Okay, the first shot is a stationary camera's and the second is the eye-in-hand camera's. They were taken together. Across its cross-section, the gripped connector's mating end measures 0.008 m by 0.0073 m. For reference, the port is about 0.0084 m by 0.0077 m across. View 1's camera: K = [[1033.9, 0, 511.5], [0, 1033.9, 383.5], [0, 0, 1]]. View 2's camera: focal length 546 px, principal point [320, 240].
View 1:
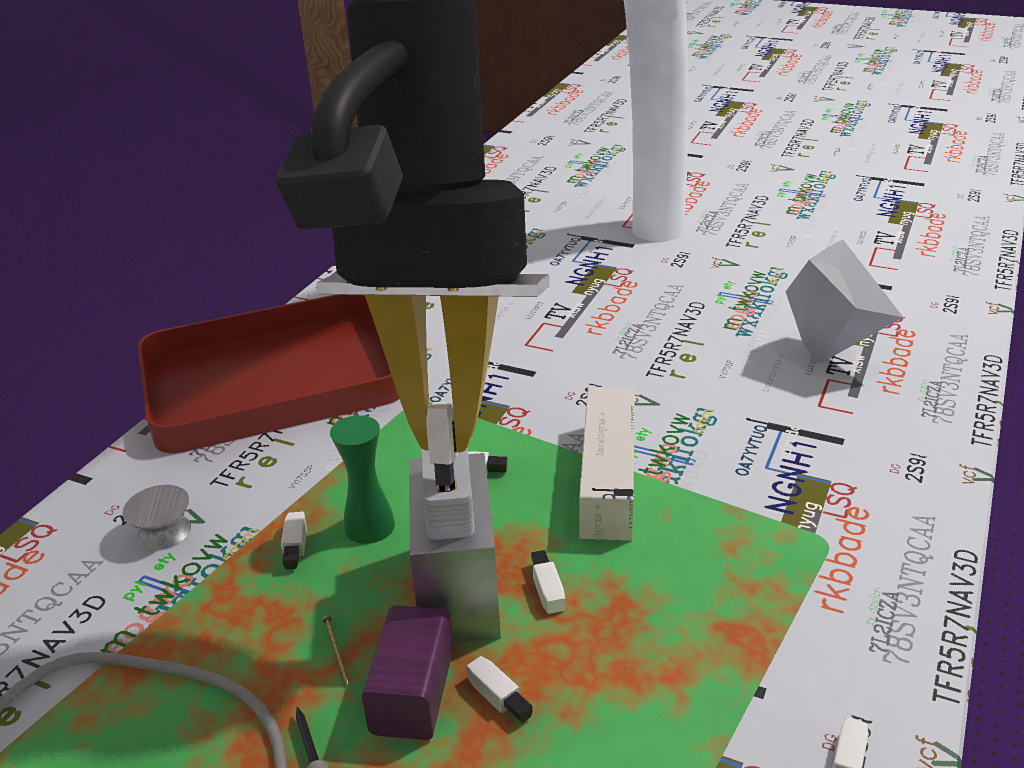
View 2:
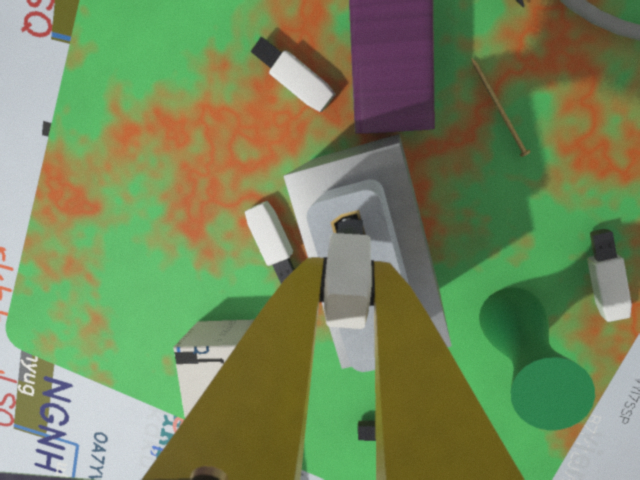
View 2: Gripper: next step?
Tilt the gripped connector's rear end 4° to the left and 16° toward the top of the picture, pivoting on its tip. Turn it 20° anticlockwise, as seen from its rear end. Move the gripped connector 0.6 mm to the left. Then slide it straight in.
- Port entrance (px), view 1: [447, 485]
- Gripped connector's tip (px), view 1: [445, 482]
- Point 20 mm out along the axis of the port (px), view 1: [443, 452]
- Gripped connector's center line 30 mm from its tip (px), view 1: [441, 424]
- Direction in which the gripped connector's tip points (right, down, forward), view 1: [0.05, 0.95, 0.30]
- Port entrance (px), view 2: [348, 229]
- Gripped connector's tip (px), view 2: [350, 230]
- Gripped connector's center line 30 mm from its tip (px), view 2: [347, 288]
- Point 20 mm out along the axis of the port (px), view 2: [341, 245]
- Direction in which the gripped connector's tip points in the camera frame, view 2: [0.07, -0.50, 0.86]
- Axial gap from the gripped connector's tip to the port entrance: 1.5 mm
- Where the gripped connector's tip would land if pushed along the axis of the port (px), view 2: [350, 229]
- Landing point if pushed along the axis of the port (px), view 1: [445, 485]
